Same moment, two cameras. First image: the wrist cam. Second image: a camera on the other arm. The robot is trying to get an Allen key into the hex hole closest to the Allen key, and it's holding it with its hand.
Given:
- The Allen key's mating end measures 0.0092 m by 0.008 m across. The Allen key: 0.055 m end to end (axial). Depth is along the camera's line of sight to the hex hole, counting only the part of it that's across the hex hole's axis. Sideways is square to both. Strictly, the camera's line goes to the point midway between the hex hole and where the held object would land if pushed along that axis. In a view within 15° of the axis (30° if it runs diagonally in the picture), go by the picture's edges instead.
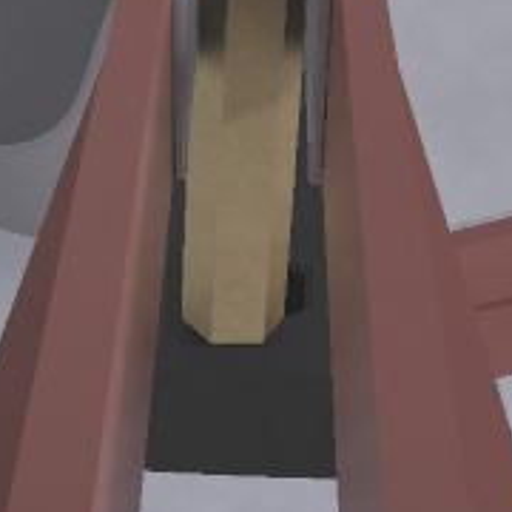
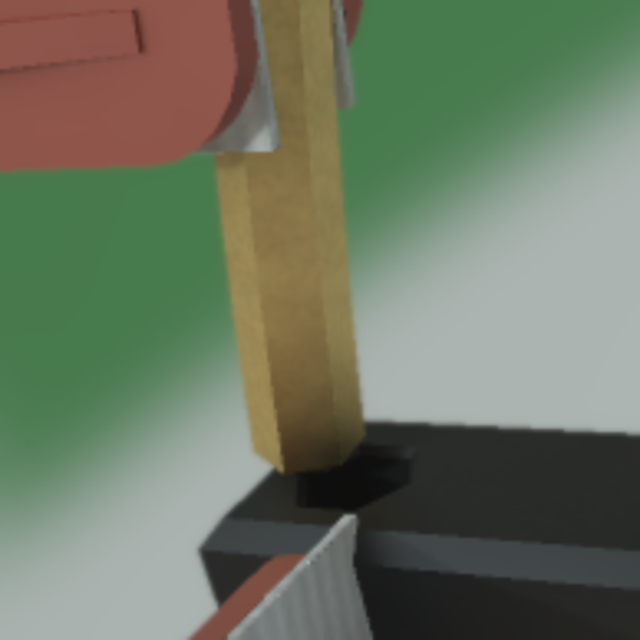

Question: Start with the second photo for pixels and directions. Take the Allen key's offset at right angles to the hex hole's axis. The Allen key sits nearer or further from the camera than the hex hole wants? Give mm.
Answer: Further, 5.6 mm.

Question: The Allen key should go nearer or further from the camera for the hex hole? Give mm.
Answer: Nearer, 5.6 mm.

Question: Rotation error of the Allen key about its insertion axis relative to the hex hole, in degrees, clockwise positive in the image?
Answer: +23.6

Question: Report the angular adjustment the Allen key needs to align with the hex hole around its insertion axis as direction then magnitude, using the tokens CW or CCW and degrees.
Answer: CCW 23.6

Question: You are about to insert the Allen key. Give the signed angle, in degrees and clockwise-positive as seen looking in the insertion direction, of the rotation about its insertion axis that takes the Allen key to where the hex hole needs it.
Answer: -23.6°

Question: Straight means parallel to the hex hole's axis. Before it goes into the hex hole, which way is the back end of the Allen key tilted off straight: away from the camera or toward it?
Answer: The back end is tilted 5.9° toward the camera.

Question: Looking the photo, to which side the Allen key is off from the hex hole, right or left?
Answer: Left

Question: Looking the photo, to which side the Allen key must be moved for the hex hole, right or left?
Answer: Right

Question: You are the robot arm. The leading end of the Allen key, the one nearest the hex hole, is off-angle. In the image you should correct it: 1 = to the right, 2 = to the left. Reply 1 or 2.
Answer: 1

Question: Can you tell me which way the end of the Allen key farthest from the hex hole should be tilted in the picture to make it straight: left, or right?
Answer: Left
